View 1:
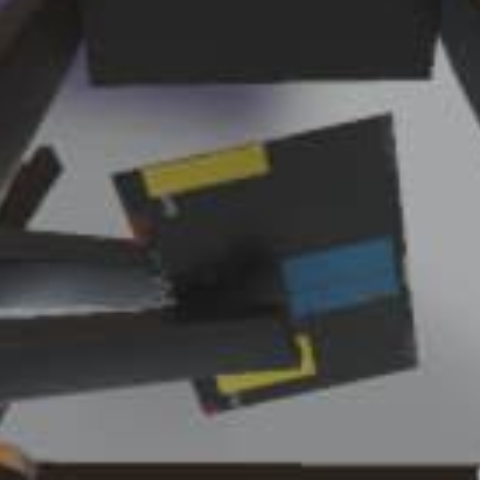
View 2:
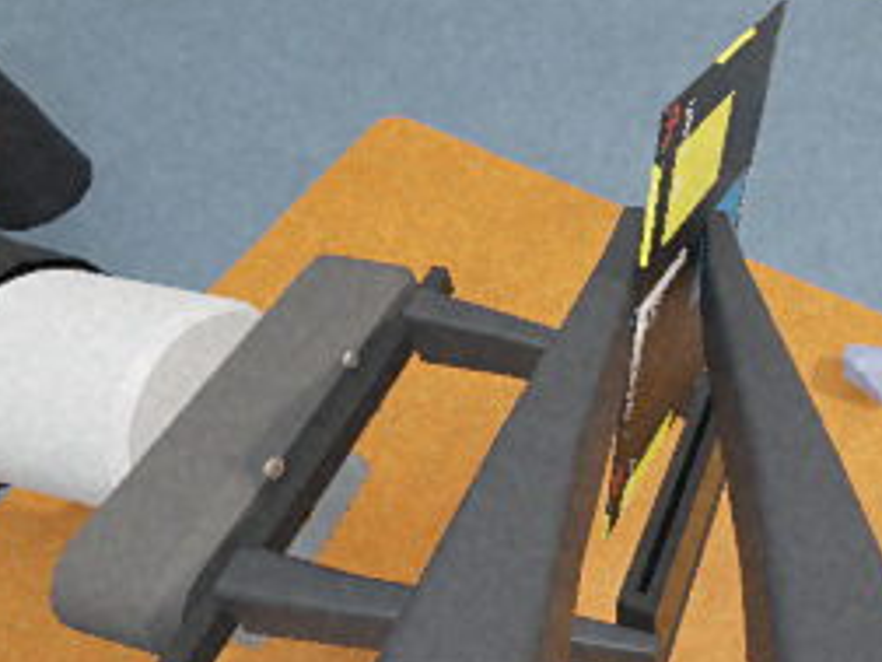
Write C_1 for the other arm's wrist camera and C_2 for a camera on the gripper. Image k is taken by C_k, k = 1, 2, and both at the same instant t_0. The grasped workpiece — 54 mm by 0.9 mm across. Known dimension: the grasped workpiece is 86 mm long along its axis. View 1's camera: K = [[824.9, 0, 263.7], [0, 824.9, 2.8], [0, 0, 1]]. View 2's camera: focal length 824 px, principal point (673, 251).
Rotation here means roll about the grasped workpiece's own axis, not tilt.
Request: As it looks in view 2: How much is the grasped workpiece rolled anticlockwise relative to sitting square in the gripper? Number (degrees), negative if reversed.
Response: -21
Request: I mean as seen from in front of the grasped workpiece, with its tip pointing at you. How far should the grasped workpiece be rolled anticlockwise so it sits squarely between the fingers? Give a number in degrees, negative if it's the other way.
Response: -21
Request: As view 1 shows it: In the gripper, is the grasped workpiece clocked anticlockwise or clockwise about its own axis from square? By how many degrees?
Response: anticlockwise, 21 deg
